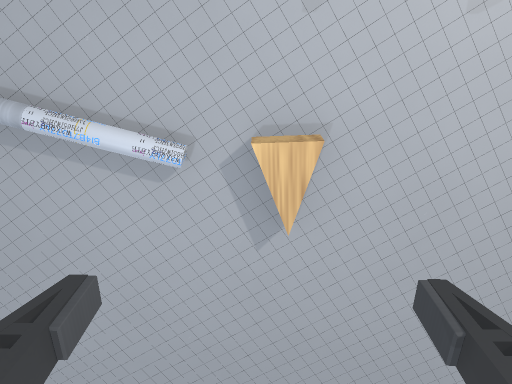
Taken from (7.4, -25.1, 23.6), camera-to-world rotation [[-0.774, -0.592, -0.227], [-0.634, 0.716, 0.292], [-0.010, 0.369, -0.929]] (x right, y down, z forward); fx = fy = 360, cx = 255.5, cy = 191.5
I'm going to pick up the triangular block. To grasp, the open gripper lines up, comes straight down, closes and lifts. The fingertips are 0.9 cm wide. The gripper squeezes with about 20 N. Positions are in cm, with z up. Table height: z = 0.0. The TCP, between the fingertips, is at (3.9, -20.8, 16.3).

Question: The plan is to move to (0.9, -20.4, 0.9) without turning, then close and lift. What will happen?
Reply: It's held firmly, and lifts cleanly.

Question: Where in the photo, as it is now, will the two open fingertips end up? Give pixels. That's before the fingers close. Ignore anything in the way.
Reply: (231, 173) and (347, 175)

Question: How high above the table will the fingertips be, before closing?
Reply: 0.9 cm

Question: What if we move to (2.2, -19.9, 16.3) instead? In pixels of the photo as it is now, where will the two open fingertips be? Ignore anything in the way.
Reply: (139, 347) and (431, 351)

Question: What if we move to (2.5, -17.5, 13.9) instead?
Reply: (114, 329) and (339, 332)

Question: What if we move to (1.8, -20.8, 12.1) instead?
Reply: (197, 249) and (407, 252)

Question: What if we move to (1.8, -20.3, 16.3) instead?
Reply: (161, 345) and (454, 349)
